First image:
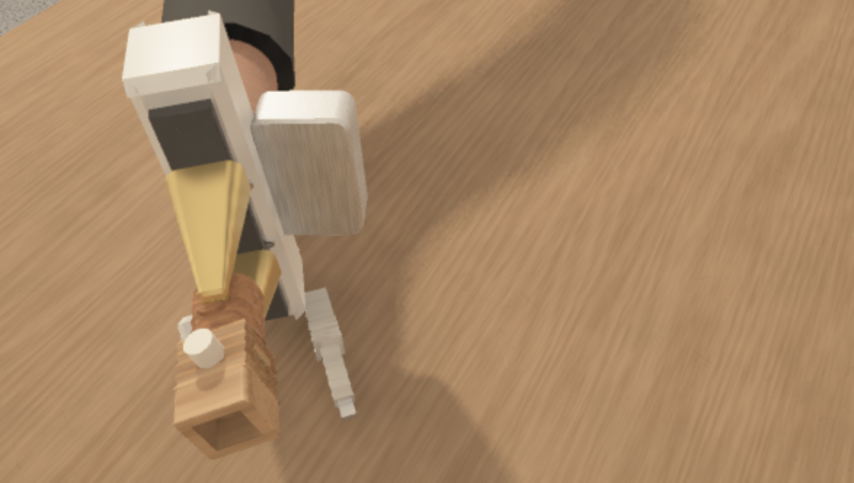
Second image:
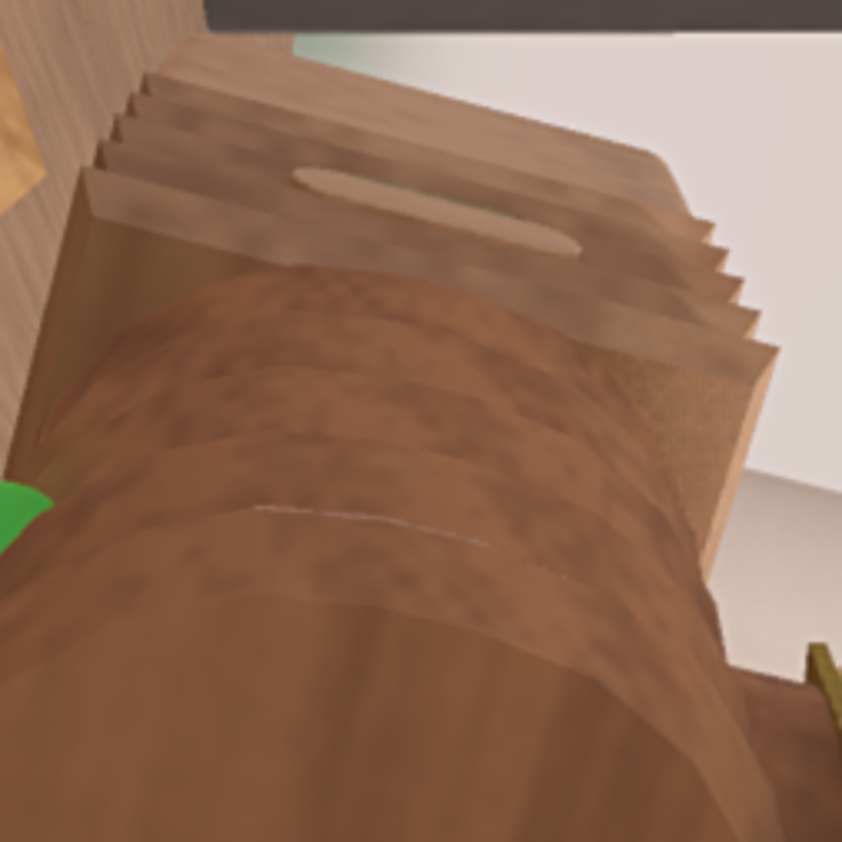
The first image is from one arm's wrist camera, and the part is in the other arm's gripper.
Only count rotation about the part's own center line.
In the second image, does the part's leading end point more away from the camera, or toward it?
away
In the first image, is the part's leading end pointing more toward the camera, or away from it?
toward
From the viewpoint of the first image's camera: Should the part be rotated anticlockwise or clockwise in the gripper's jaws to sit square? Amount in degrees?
clockwise, 11°
